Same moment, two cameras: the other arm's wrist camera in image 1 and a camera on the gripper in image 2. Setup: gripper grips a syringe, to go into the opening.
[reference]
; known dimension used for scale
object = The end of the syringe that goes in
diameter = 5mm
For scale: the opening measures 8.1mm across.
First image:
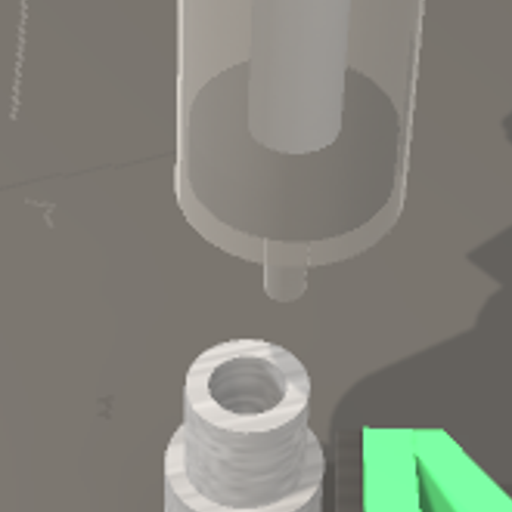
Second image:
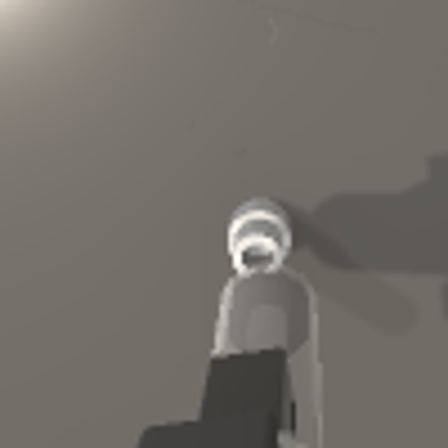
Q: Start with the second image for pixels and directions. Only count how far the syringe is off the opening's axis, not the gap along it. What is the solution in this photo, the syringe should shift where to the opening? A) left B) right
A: A
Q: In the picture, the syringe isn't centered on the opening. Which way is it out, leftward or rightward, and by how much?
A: Rightward, 3.6 mm
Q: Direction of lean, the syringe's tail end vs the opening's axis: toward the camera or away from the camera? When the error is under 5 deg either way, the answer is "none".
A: none
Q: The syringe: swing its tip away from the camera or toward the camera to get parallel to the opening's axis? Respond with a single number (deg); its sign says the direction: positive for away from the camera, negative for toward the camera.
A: 0
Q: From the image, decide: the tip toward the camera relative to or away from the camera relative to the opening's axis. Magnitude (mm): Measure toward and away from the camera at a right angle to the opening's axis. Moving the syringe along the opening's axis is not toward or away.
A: Away, 0.3 mm
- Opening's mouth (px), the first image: (247, 385)
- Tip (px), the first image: (284, 287)
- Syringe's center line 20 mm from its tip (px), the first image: (293, 138)
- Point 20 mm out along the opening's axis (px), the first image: (253, 245)
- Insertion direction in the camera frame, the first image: [-0.05, 0.79, 0.61]
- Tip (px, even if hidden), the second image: (270, 281)
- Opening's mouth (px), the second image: (257, 258)
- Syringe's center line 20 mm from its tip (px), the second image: (268, 318)
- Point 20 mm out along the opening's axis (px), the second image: (254, 291)
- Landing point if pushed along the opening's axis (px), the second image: (271, 260)
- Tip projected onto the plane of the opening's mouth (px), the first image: (280, 375)
